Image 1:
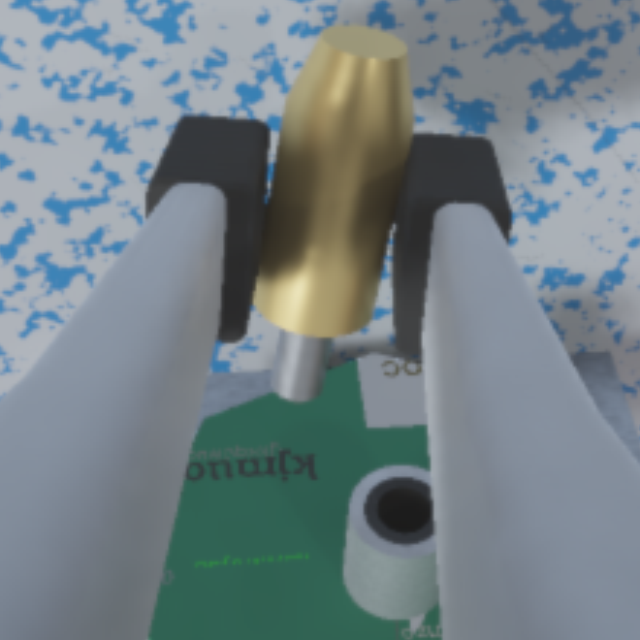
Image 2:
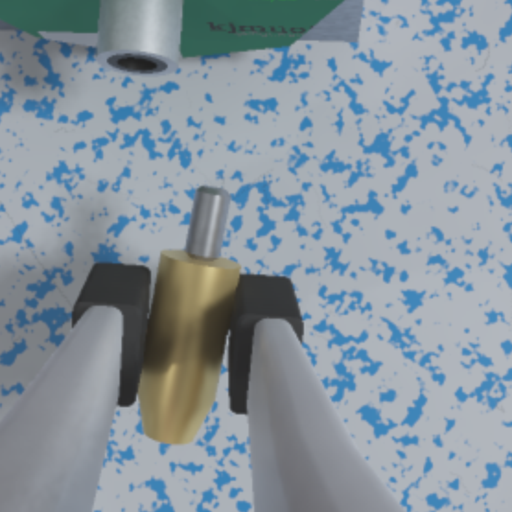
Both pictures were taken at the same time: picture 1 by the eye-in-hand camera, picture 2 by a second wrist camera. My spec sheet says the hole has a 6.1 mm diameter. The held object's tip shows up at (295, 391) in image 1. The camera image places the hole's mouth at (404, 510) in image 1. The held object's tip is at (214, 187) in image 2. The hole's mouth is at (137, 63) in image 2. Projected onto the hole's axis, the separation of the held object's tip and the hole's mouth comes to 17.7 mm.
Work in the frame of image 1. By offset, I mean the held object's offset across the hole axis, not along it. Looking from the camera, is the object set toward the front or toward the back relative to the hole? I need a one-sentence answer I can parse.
It is set toward the back.
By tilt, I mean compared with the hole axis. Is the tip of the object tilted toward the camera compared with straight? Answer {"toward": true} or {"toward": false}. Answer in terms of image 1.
{"toward": true}
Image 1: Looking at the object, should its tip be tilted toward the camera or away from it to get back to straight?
away
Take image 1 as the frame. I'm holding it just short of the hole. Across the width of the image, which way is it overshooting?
To the left.
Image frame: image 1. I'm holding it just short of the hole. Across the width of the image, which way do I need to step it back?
To the right.
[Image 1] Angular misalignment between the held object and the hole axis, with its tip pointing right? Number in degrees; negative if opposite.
-6.1
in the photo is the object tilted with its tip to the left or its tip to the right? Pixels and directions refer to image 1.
left
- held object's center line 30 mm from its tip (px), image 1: (346, 133)
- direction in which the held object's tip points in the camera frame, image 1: [-0.20, 0.90, 0.39]
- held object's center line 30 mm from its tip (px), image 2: (179, 376)
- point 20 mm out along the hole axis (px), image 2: (127, 195)
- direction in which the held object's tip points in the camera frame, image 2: [0.19, -0.97, -0.15]
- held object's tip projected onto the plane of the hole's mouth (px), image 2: (221, 72)
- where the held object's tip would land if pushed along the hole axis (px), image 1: (290, 496)
